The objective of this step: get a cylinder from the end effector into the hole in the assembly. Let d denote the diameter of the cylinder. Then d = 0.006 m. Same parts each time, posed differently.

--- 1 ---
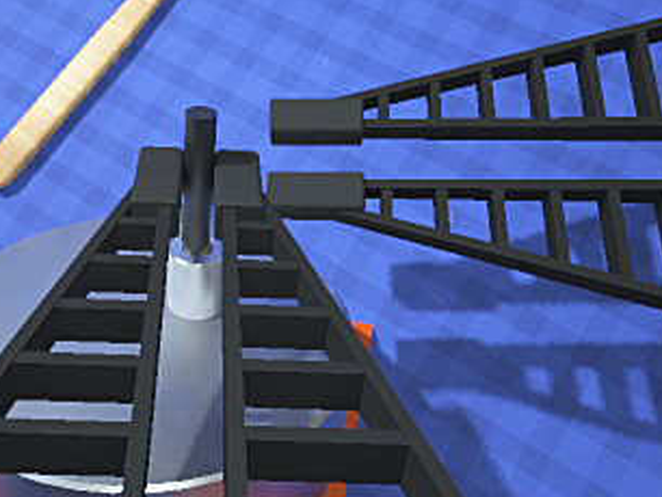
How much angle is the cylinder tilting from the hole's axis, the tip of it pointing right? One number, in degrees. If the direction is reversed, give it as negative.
-1

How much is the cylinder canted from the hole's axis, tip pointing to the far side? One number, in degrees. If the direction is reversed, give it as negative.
3

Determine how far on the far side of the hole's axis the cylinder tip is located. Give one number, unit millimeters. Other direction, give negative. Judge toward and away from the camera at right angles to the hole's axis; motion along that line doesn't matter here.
-2

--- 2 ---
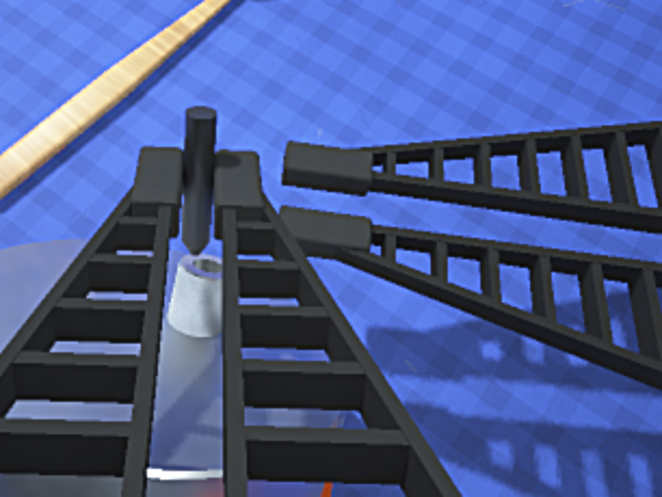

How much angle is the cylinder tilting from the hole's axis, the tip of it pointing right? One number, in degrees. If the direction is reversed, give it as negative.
8

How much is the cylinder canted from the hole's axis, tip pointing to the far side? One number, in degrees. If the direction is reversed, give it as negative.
12

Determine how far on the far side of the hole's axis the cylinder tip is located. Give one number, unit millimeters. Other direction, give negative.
-4
